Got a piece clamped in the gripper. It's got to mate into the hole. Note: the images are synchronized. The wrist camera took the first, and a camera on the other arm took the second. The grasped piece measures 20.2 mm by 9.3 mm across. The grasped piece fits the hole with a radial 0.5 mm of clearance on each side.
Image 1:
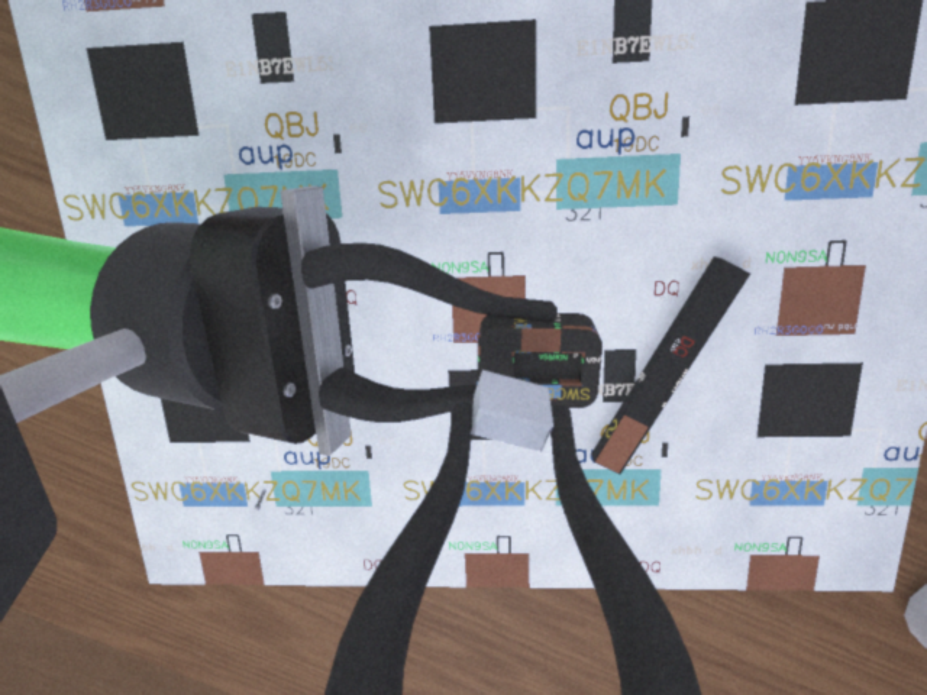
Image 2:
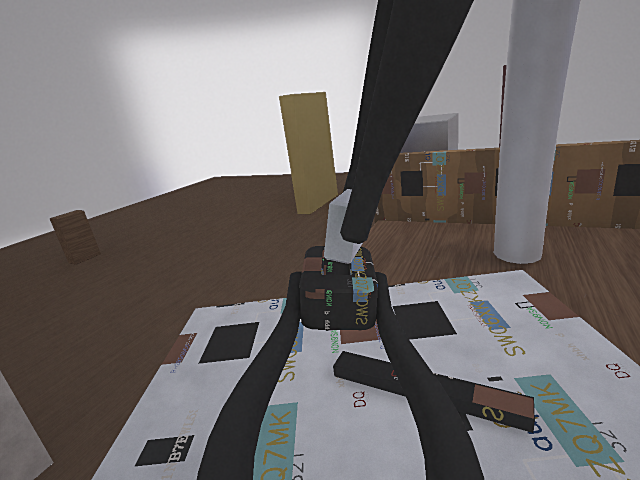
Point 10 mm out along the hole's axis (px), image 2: x=336, y=238
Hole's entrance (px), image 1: x=547, y=368
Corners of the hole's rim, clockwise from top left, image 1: x=514, y=353, x=583, y=354, x=580, y=384, x=513, y=382
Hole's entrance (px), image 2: x=336, y=261
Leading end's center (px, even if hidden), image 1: x=510, y=389
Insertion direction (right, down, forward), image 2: [0.00, 0.93, 0.36]
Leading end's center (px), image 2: x=344, y=251
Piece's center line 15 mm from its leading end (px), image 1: x=511, y=420

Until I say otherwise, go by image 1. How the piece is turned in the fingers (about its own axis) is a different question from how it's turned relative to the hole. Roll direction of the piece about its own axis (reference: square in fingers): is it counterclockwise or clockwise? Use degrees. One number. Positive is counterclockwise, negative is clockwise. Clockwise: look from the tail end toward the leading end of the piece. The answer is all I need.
-16

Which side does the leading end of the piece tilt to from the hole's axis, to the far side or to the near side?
Near side

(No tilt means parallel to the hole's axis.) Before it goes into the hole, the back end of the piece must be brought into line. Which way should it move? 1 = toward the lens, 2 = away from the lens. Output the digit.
1
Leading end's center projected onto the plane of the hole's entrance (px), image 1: x=510, y=375

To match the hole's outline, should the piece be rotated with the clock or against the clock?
against

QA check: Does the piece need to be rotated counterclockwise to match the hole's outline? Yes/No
Yes

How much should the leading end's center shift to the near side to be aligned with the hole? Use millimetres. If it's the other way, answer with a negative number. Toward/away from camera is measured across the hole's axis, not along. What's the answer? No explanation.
+1.4

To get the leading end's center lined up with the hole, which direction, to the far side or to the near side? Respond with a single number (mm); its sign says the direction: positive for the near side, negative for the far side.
+1.4
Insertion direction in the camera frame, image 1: [0.06, -0.37, 0.93]
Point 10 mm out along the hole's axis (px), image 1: x=550, y=383
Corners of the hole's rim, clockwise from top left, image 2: x=324, y=250, x=348, y=250, x=350, y=274, x=322, y=273
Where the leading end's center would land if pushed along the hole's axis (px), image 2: x=343, y=275
